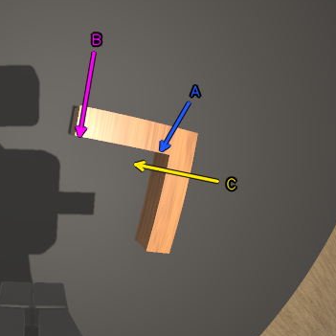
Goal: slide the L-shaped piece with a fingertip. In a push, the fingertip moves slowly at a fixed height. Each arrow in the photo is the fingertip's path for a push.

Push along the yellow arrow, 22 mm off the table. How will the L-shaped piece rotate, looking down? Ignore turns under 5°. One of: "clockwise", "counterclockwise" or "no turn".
no turn
